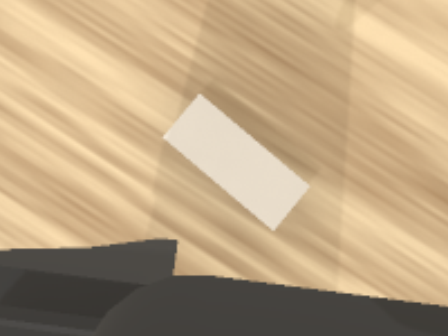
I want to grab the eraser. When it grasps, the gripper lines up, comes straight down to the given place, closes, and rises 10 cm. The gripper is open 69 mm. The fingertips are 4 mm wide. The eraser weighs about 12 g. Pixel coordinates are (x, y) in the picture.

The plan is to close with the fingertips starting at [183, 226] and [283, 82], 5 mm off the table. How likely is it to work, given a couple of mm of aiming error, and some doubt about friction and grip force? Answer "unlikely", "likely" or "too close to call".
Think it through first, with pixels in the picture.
Way in: clear.
The fingers overlap it by 7 mm from their tips.
Width at the pads: 22 mm
Once gripped, the pads press on it about 5° from head-on.
Weight: about 12 g
Center of mass: [235, 160], 2 mm horizontally from the middle of where it's gripped
The pads can hold that.
Answer: likely
